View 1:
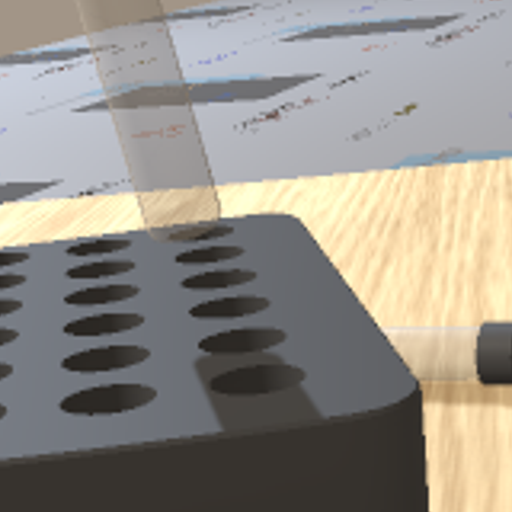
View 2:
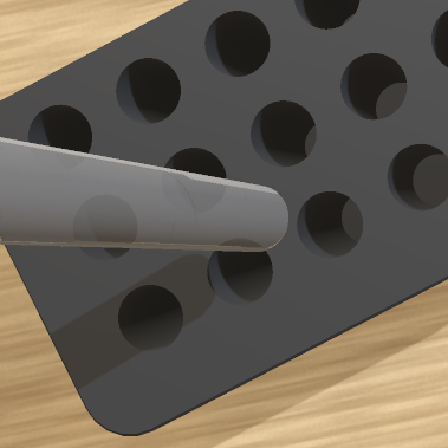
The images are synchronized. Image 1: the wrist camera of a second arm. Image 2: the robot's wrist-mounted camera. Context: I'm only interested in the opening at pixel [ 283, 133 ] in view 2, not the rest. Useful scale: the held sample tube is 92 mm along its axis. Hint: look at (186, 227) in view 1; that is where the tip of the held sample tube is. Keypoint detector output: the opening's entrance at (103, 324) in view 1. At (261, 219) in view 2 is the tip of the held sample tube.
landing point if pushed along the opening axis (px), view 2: (282, 216)

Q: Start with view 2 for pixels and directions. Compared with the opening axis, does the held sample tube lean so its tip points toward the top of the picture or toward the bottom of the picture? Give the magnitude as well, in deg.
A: 5° down

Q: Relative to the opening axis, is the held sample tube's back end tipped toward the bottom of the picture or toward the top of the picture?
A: up
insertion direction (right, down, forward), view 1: [0.15, 0.99, 0.09]

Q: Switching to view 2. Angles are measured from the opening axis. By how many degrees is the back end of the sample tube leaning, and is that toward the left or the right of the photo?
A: 11°, toward the left.

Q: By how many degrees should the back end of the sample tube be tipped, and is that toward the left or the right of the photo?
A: 11°, toward the right.

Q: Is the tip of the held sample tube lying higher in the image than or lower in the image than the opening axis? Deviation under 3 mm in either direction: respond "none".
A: lower

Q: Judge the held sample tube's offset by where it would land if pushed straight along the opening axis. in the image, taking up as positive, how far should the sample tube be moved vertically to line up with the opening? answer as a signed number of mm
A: +14 mm
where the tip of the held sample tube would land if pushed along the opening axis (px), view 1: (197, 324)
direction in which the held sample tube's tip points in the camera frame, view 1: [0.32, 0.93, 0.21]
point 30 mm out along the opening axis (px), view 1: (75, 111)
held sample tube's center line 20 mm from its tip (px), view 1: (144, 87)
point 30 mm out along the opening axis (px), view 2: (228, 119)
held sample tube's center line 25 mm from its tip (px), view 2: (170, 209)
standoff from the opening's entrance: 13 mm
